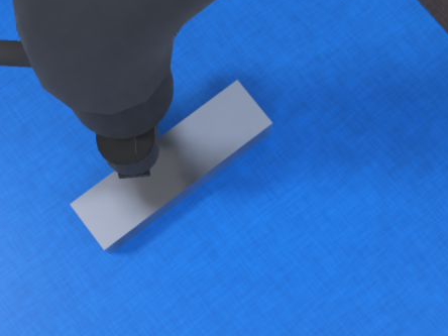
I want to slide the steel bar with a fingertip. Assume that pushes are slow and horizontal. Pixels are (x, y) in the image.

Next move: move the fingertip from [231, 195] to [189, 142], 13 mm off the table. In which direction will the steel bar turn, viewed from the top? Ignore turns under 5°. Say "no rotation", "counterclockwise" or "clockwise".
counterclockwise
